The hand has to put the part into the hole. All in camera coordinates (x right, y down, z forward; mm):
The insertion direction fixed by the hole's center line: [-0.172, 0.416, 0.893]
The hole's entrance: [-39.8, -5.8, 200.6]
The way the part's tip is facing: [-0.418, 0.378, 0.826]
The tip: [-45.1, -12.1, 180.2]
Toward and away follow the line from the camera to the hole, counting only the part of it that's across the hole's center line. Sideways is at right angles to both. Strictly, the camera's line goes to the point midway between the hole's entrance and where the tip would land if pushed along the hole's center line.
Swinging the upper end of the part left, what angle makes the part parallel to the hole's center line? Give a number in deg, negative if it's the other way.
15

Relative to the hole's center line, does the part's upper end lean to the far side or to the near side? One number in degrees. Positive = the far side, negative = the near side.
-3

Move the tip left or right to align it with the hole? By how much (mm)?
9.1 mm right

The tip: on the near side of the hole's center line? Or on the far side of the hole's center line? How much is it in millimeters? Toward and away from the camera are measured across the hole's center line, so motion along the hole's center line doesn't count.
1.6 mm to the near side
